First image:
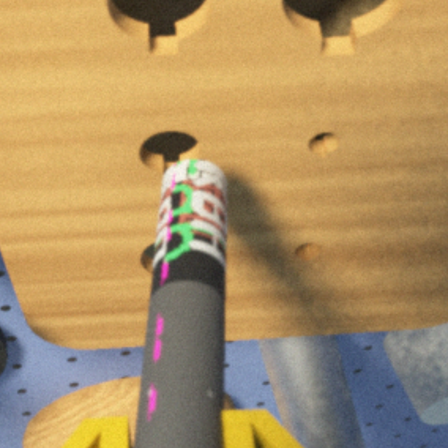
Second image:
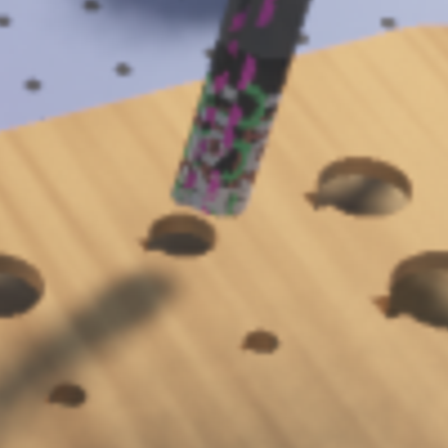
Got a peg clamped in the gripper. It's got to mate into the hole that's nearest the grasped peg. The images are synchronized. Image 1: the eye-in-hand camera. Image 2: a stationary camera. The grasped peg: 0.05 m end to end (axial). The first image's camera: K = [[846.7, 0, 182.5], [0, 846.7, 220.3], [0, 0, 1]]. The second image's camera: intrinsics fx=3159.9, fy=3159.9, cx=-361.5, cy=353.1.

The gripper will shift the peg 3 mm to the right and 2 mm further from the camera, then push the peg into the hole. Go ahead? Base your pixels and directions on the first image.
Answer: No. That move goes the wrong way. Tilt the peg's back end 5° to the right and 14° further from the camera, pivoting on its tip. Move the peg 3 mm to the left and 2 mm further from the camera. Then guide it straight in.
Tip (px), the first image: [194, 185]
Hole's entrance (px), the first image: [170, 152]
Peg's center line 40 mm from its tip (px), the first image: [179, 431]
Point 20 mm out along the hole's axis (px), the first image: [177, 269]
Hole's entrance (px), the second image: [182, 235]
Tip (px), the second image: [213, 199]
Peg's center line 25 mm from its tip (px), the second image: [265, 28]
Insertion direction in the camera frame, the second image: [0.03, 0.73, 0.69]
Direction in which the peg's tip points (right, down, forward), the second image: [-0.16, 0.82, 0.55]
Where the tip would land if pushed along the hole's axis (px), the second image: [207, 246]
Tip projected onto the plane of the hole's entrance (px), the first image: [191, 141]
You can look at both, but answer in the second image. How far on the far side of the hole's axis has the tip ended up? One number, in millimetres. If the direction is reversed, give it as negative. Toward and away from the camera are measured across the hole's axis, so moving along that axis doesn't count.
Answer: -2
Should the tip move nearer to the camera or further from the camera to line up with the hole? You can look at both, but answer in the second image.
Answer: Further
